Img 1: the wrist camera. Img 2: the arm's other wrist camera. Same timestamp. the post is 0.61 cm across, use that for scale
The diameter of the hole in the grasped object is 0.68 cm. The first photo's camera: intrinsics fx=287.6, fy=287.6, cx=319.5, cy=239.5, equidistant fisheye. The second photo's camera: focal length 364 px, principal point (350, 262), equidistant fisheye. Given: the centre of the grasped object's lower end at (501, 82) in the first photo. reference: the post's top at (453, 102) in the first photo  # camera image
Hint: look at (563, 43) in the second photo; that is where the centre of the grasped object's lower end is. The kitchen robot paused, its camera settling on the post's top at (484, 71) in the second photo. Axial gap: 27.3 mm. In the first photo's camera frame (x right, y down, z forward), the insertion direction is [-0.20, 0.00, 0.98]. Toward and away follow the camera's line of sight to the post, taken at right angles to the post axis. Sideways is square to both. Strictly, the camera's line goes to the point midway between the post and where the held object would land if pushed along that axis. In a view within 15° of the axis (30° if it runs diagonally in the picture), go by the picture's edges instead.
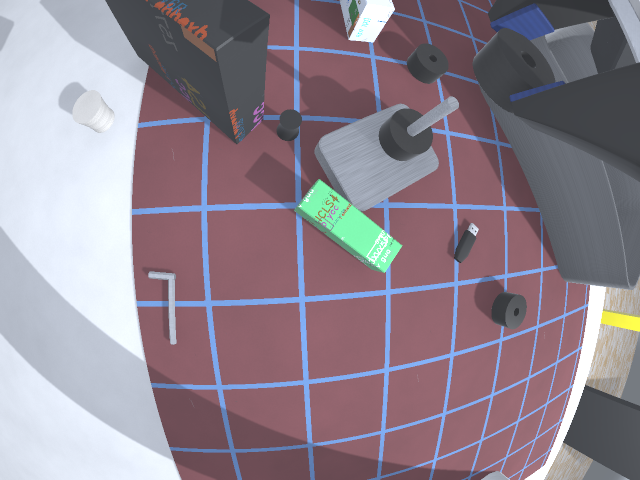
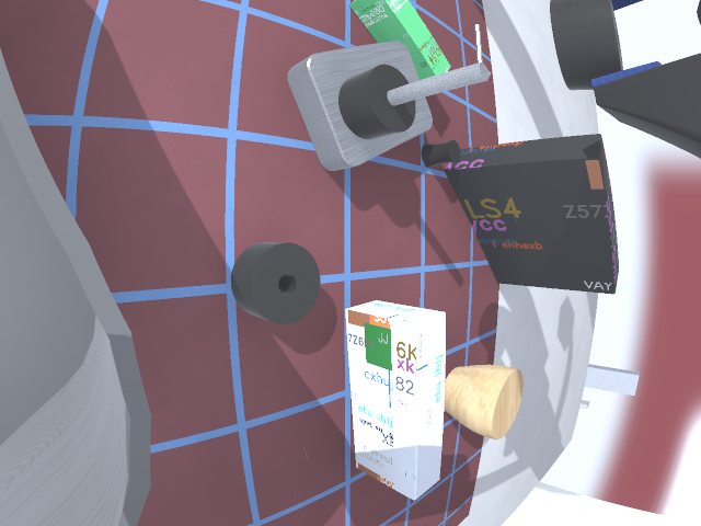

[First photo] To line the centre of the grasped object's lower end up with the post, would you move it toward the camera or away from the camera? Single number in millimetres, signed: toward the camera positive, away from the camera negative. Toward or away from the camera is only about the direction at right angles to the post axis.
1
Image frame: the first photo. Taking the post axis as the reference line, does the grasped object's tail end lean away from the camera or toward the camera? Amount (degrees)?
0.0 degrees
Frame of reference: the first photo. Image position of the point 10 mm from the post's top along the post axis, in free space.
(467, 93)
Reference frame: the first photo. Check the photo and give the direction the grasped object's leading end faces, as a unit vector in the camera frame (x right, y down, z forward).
[-0.13, 0.09, 0.99]
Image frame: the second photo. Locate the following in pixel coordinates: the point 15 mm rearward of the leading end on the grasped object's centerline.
(615, 40)
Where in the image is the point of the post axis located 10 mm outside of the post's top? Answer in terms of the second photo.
(513, 64)
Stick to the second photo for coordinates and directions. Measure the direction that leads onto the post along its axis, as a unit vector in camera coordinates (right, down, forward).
[-0.67, -0.06, 0.74]
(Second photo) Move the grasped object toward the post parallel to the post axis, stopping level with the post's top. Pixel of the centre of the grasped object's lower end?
(479, 62)
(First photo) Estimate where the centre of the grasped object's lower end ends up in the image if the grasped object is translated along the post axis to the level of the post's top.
(459, 108)
